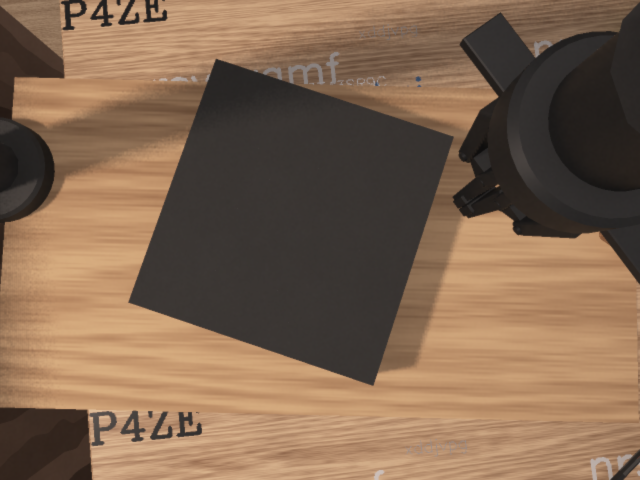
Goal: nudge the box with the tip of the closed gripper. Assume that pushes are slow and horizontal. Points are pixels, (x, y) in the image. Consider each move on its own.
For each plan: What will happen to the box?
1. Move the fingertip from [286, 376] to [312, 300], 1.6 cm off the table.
It slides, and turns counterclockwise by about 10° (seen from above).
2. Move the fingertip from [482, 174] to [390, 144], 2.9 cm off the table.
It slides, and turns counterclockwise by about 15° (seen from above).
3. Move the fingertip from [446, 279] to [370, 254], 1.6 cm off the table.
It slides along with almost no turn.
